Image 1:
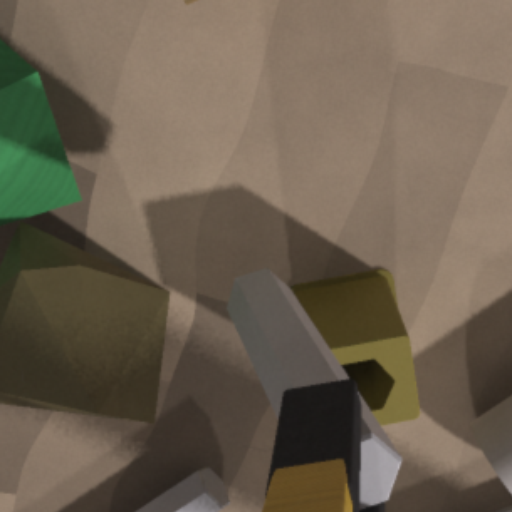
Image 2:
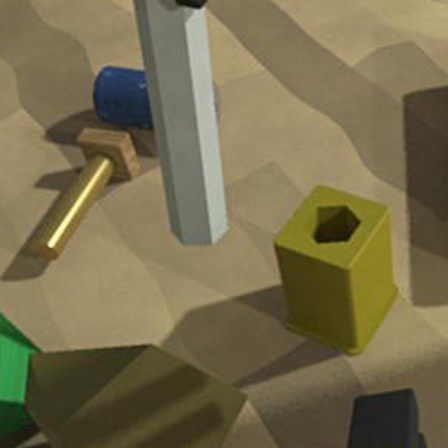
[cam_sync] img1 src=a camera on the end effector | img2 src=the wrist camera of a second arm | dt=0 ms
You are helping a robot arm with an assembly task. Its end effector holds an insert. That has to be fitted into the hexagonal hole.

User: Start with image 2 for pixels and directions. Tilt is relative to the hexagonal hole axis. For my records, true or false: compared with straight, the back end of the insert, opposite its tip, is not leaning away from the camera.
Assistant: False

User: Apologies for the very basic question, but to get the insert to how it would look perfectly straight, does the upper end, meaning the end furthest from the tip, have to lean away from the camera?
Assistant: No

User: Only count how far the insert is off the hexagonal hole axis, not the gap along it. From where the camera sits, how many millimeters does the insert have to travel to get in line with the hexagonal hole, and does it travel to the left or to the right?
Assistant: 42 mm, to the right

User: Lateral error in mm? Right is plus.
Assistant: -42 mm

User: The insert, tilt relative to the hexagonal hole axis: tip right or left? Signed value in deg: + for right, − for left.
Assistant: -7
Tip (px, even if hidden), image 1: [257, 297]
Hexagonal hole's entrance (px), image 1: [362, 387]
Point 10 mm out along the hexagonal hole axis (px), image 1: [366, 405]
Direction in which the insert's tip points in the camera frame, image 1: [-0.29, -0.35, 0.89]
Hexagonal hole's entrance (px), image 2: [332, 224]
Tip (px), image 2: [199, 232]
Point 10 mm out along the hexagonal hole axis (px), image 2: [329, 202]
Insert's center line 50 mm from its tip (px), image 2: [180, 88]
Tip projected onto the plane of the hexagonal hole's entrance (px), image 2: [202, 239]
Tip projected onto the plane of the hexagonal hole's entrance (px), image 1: [257, 292]

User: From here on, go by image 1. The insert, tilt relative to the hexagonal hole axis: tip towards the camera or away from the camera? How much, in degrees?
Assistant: 0°

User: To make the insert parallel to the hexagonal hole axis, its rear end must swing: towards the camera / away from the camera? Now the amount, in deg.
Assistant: 0°

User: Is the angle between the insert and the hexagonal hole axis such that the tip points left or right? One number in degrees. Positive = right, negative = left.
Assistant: -11

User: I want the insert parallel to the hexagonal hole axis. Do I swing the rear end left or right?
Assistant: Left
